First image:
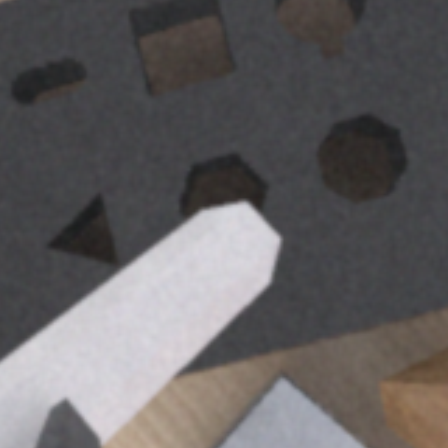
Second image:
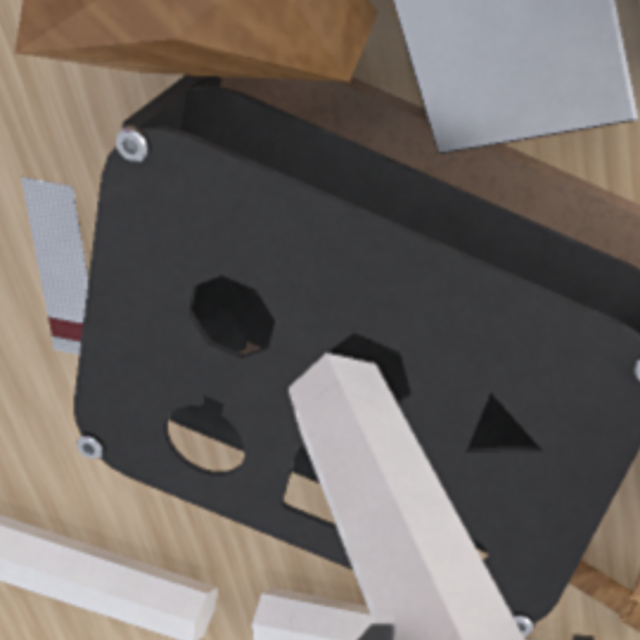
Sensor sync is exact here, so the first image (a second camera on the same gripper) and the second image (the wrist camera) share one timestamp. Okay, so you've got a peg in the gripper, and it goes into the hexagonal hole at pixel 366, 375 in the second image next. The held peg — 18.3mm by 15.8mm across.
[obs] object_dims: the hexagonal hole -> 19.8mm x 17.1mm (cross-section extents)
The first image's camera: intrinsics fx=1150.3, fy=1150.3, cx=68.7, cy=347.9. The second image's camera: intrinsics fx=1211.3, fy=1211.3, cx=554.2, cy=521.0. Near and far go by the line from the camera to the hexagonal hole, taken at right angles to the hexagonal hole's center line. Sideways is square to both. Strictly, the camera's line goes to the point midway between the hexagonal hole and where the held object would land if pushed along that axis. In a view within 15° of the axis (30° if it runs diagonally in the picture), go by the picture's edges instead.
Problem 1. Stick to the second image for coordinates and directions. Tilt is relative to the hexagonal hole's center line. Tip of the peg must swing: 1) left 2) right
2
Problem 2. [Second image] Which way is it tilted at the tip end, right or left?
left
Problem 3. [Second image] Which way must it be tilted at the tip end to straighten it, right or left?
right
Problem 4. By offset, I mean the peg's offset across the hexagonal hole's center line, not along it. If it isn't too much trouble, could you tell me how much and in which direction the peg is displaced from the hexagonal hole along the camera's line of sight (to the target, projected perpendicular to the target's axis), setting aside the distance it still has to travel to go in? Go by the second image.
11.8 mm toward the camera
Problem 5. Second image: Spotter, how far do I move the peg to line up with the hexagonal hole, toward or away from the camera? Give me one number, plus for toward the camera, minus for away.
-11.8 mm
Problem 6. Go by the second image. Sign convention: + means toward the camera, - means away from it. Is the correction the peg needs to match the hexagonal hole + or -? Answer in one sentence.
The correction is -.
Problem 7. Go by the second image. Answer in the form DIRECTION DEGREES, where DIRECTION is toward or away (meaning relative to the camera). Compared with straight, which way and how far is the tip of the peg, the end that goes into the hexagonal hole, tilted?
away 22
